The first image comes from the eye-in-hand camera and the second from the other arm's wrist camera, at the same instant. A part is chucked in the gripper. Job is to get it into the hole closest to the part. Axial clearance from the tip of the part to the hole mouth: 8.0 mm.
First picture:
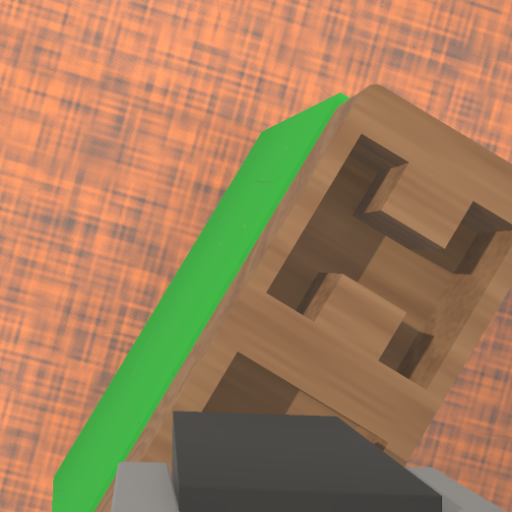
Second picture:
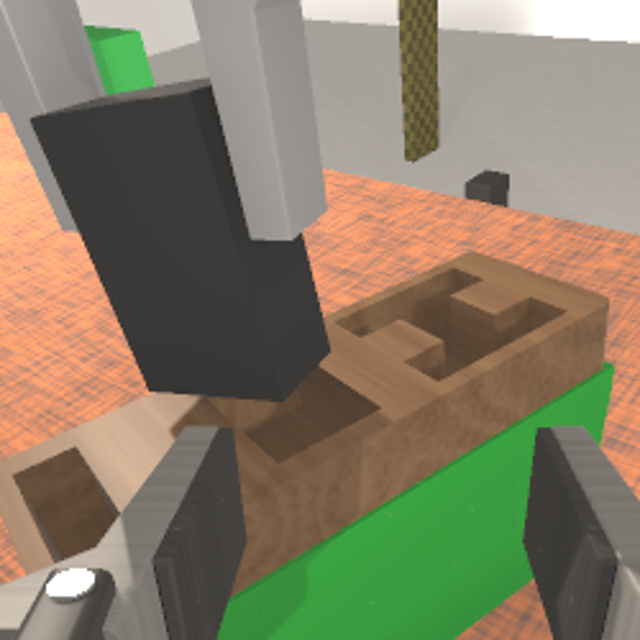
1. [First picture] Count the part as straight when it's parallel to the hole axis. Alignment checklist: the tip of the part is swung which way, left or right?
right

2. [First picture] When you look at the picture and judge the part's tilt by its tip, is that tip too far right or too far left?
The tip is too far right.

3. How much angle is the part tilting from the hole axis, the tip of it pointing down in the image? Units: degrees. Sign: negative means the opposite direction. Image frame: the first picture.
+2.1

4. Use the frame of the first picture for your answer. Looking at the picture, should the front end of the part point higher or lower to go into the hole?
higher

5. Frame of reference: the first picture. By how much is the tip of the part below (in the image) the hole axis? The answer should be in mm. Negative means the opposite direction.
+2

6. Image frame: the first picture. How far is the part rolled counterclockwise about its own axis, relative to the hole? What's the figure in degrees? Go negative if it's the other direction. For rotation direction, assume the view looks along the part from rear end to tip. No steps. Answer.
+30.1

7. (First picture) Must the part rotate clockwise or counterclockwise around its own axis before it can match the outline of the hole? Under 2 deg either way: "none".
clockwise
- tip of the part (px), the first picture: (253, 462)
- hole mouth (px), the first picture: (283, 445)
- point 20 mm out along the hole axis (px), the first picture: (304, 469)
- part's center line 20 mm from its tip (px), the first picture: (265, 486)
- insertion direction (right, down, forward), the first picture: [0.00, 0.02, 1.00]
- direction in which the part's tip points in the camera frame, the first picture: [0.07, 0.06, 1.00]
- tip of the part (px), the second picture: (240, 372)
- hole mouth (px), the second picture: (283, 397)
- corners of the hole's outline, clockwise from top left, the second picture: (194, 387), (287, 345), (382, 408), (277, 464)
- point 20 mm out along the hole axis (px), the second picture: (265, 329)
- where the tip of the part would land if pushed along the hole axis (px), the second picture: (248, 397)
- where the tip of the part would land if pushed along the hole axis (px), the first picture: (247, 453)
